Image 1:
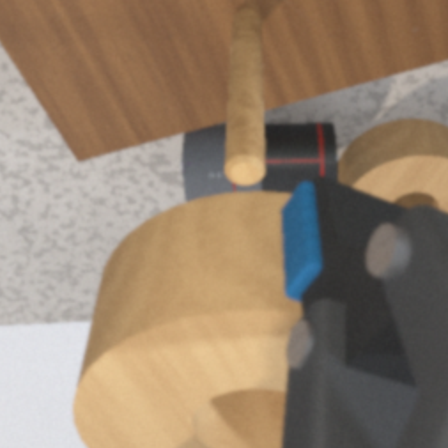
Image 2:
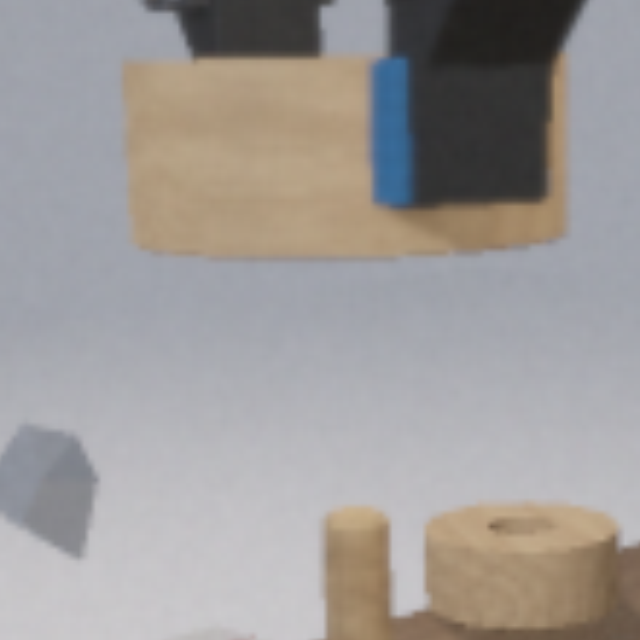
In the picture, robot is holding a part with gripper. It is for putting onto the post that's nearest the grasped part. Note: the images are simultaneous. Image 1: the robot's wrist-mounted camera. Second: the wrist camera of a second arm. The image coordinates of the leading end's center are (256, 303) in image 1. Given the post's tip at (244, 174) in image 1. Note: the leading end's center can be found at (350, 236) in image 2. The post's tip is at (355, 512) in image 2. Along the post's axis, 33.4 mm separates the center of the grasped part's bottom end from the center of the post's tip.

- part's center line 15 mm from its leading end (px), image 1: (256, 390)
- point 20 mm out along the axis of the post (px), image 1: (243, 249)
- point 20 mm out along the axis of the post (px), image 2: (350, 347)
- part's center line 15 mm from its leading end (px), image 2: (347, 103)
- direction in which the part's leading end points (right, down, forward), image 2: [0.02, 0.98, 0.19]
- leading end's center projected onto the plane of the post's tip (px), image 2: (359, 518)
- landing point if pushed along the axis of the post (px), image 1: (255, 165)

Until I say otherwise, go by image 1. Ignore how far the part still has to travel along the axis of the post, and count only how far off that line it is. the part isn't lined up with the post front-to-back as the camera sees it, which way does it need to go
back, away from the camera

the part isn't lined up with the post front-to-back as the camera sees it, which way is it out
forward, toward the camera

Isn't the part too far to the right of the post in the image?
Yes

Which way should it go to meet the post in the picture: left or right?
Left

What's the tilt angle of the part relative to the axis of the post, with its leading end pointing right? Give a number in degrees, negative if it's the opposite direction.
0

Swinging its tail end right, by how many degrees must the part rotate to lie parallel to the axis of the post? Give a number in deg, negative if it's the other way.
0
